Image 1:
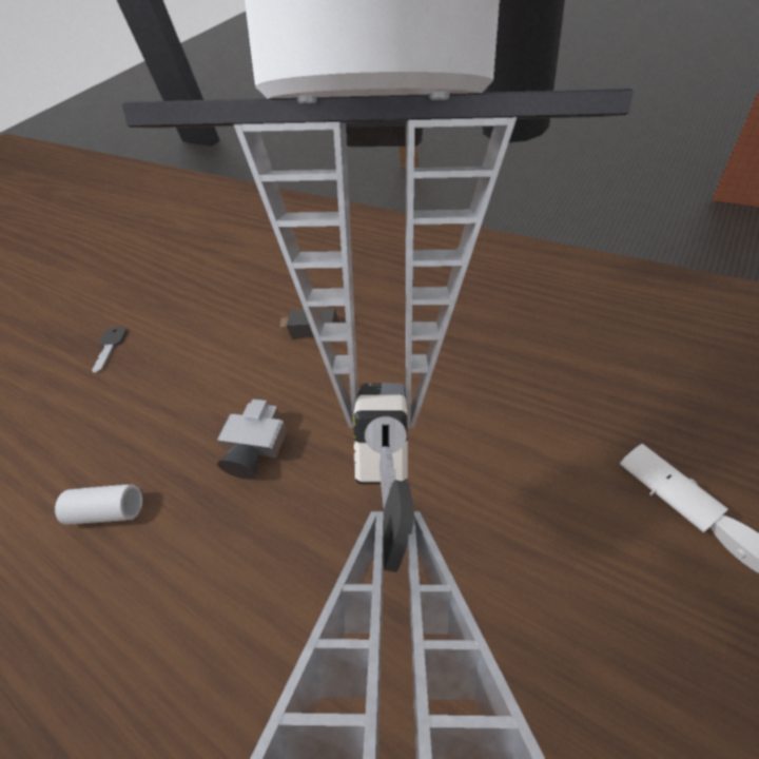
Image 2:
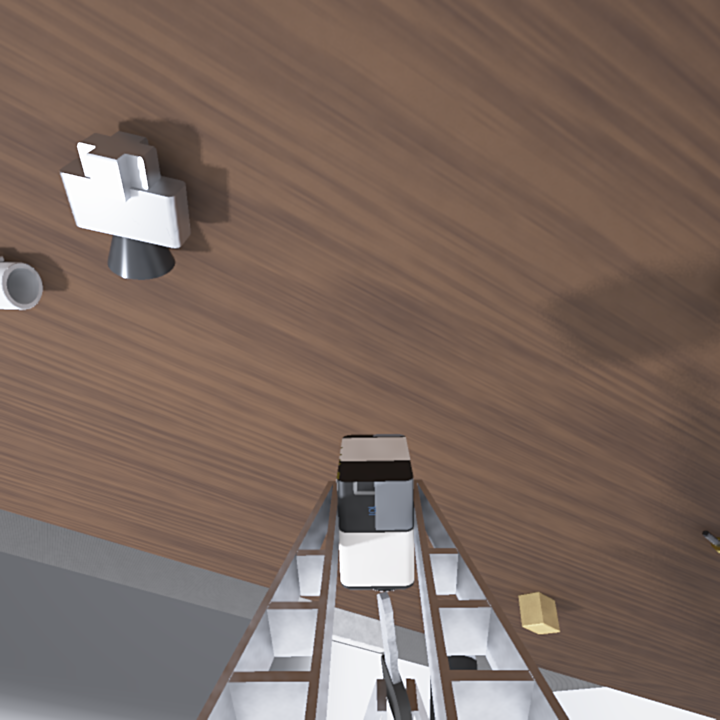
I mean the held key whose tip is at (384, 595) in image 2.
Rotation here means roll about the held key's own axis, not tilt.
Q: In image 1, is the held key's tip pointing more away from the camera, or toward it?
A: Away
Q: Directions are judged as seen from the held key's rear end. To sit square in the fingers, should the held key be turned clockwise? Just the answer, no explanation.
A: No
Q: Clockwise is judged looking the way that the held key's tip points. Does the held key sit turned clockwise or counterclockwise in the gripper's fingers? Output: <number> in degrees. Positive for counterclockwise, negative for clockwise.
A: -16.1
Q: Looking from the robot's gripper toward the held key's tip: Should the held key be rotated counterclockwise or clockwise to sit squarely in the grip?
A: Counterclockwise
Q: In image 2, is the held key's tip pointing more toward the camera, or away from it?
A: Toward
